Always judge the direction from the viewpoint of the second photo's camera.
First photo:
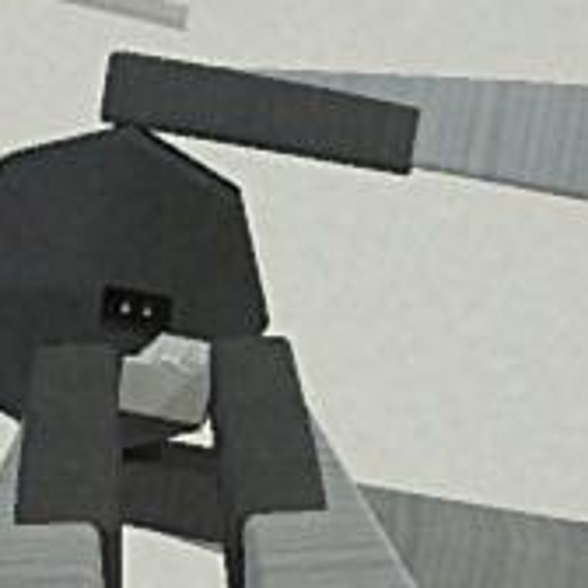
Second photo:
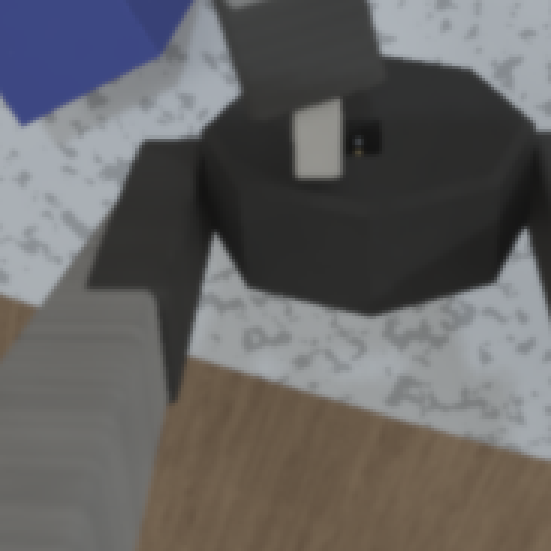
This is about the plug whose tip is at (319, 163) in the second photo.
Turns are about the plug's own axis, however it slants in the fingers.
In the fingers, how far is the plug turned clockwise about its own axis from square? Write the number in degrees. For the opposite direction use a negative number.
12

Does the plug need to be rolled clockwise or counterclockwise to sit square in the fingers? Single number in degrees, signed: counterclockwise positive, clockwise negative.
12
